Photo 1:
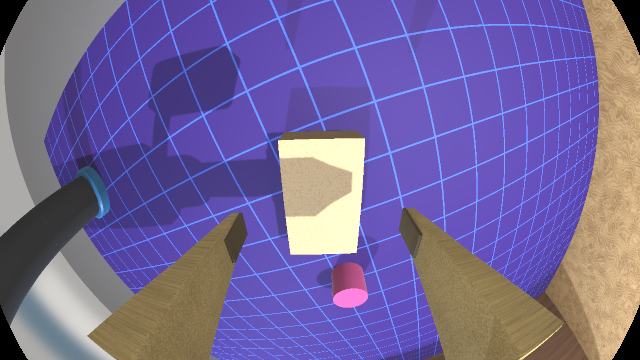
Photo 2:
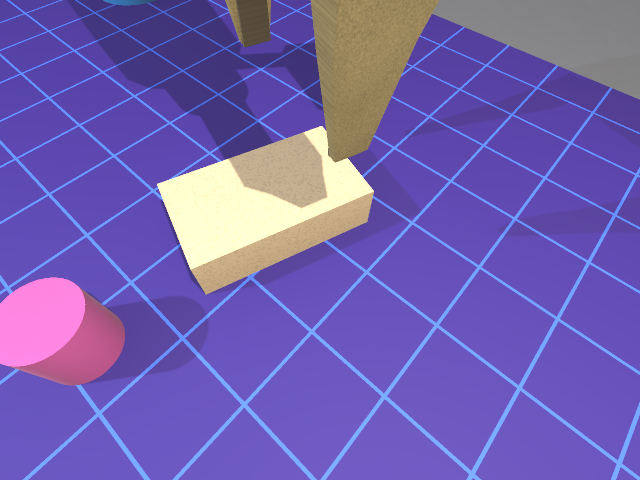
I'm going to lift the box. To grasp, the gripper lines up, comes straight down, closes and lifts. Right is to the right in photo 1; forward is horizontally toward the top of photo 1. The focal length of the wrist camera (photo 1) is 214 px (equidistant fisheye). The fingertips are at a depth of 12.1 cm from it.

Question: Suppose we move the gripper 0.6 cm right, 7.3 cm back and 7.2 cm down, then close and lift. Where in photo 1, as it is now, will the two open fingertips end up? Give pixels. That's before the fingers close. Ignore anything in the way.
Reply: (283, 240) and (371, 237)

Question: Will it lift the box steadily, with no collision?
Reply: Yes.

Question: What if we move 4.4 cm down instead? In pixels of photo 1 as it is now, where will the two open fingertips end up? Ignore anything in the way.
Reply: (262, 190) and (381, 187)

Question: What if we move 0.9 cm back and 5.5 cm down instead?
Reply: (266, 193) and (377, 190)
